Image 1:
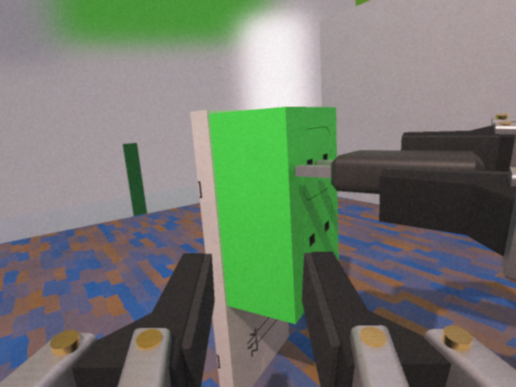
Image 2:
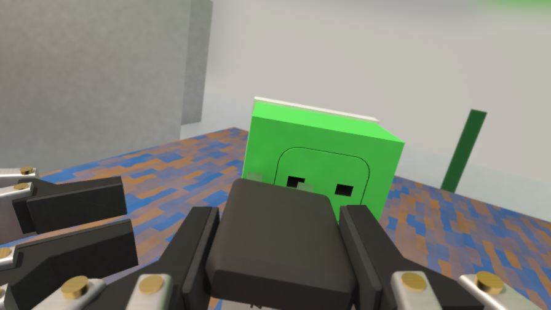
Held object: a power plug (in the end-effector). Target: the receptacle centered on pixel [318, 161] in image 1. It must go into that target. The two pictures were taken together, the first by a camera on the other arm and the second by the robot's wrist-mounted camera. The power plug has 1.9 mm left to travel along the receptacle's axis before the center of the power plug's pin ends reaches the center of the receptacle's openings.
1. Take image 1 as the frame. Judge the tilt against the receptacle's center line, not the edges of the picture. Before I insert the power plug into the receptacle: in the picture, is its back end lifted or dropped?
Dropped
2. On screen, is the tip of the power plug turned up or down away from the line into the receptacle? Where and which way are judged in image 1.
up
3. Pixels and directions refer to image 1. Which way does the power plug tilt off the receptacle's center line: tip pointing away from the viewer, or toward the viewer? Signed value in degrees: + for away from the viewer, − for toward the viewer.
1
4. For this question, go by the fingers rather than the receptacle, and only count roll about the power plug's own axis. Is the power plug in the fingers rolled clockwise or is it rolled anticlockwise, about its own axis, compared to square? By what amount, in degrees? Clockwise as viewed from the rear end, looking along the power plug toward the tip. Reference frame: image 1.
13° clockwise
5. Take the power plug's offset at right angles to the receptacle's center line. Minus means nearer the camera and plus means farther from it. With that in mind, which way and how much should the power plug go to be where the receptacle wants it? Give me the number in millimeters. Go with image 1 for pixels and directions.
+18 mm
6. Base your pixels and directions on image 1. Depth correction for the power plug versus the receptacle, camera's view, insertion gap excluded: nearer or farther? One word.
farther
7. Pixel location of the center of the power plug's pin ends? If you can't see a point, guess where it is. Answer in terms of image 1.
[307, 167]
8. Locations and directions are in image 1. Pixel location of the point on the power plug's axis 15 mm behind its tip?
[341, 168]
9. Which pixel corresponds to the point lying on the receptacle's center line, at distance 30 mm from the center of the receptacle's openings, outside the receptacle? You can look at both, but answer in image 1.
[383, 161]
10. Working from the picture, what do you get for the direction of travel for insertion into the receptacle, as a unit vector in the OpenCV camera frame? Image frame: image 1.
[-0.86, -0.05, 0.51]
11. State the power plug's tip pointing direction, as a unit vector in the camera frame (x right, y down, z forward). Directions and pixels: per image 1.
[-0.85, -0.08, 0.52]
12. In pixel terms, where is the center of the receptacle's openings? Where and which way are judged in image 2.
[319, 186]
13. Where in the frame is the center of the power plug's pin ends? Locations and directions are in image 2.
[279, 181]
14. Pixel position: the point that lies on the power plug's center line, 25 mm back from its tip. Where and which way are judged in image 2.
[279, 211]
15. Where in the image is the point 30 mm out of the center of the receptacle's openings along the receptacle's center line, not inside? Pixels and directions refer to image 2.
[333, 222]
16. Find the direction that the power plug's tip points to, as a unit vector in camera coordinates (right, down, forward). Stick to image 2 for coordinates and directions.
[0.01, -0.34, 0.94]
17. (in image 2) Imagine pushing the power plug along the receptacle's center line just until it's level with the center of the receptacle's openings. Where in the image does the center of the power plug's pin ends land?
[279, 179]
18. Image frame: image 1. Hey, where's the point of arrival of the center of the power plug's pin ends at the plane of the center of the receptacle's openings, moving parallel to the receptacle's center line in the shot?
[303, 167]
